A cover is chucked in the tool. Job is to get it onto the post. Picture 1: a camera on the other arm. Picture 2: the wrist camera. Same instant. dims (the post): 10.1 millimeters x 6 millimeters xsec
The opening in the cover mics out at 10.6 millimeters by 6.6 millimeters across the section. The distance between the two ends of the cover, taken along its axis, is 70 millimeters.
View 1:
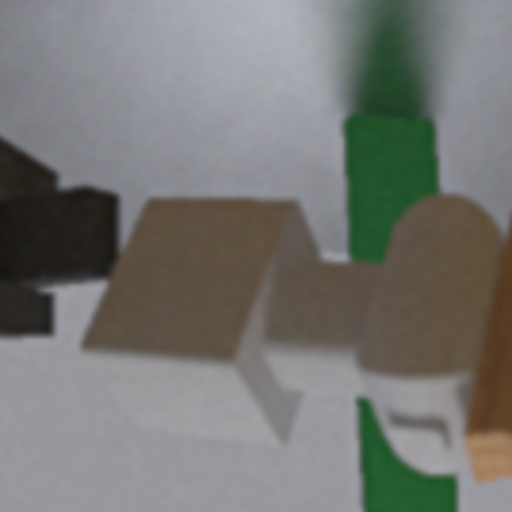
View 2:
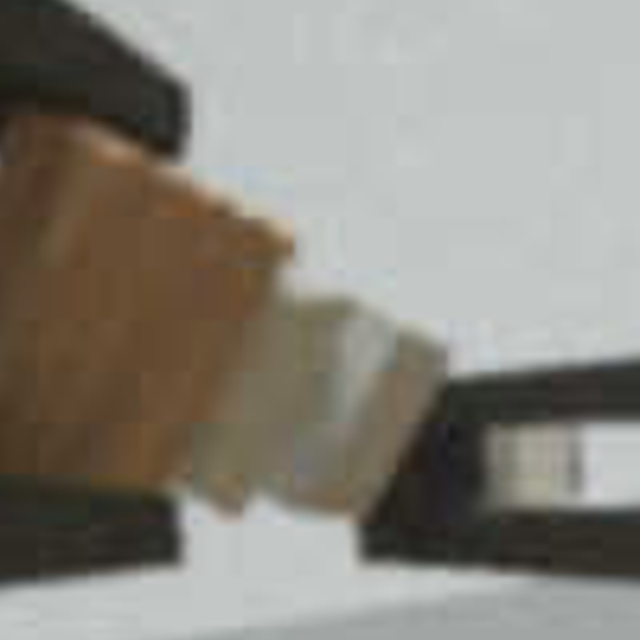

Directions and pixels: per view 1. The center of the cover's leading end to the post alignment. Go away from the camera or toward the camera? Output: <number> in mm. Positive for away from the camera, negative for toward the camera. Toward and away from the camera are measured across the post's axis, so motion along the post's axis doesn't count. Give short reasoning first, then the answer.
View 1: leading end at (144, 313), post at (112, 231)
View 2: leading end at (345, 399), post at (387, 481)
Let g be the gap along the axis, d the offset away from view 1's camera, and s the offset downward in view 1
s ≈ 9.5 mm
In view 1 it looks 2.4 mm out along the axis: 0.79 g + 0.61 d - 0.03 s = 2.4
In view 2 it looks 2.4 mm out along the axis: 0.25 g + 0.97 d - 0.01 s = 2.4
Solving: g = 1.8 mm, d = 2.1 mm
Answer: -2.1
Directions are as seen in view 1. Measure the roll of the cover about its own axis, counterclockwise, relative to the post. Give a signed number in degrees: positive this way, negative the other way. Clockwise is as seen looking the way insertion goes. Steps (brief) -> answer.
Across its leading end, its midline runs from (110, 393) to (176, 239)
Matched to the post, that would run from (135, 406) to (154, 220)
So it's rolled about 31° clockwise
Answer: -31
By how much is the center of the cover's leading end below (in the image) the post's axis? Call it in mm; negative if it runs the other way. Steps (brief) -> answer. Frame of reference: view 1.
Leading end at (144, 313), post at (112, 231)
Gap along the axis ≈ 1.7 mm
Pushed straight on, it lands at (131, 314)
Its miss has a component of 84.5 px down in the image
Scale that way ≈ 8.91 px/mm
Offset = 84.5 / 8.91 = 9.5 mm
Answer: 9.5
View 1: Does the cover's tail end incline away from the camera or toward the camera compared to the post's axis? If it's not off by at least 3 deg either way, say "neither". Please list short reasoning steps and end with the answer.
If it were straight, the cover would be seen about 54° from end-on
It's seen about 58° from end-on
Its tail end leans 58 - 54 = 4° away from the camera, so its leading end points toward the camera
Answer: away
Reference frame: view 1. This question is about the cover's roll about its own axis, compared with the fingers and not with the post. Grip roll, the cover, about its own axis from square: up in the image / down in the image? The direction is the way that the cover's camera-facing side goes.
up
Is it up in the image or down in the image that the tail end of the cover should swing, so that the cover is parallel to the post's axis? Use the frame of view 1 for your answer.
up
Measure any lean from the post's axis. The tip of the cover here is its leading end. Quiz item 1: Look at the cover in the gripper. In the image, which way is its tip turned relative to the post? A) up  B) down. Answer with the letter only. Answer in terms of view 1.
A
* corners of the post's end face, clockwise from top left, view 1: (104, 197), (121, 202), (119, 264), (103, 261)
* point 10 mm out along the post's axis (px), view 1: (186, 221)
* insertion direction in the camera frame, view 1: [-0.93, 0.01, 0.36]
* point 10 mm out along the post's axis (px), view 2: (363, 487)
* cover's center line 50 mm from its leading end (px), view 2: (119, 333)
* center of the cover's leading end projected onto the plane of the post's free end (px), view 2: (350, 399)
